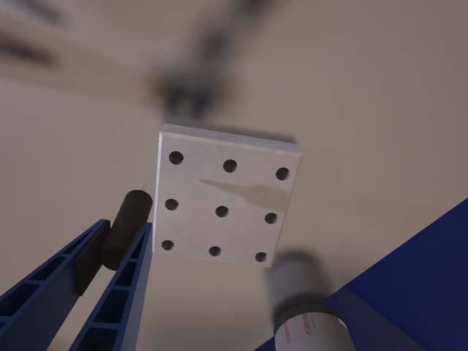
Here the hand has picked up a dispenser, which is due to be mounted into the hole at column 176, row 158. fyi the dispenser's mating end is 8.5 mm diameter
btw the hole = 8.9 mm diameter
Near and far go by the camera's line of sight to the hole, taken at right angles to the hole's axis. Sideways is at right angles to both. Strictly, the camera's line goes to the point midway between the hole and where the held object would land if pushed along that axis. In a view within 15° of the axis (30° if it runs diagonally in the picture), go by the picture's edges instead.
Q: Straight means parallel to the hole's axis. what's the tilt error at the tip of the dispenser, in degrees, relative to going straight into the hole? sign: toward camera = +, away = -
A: +5°
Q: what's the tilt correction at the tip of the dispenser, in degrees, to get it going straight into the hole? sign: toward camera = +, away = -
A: -5°
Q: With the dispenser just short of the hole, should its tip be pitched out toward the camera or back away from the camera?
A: Back away from the camera
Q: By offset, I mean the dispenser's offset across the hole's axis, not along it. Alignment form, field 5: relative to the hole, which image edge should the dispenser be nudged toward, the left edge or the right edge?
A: Right edge
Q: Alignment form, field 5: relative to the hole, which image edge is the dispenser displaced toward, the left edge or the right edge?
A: Left edge
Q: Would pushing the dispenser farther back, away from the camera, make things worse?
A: Yes
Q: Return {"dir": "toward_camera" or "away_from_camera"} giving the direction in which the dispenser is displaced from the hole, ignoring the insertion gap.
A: {"dir": "away_from_camera"}
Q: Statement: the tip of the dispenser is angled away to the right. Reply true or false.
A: false
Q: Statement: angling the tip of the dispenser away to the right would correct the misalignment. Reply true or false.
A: true
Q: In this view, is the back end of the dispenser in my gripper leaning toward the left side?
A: No
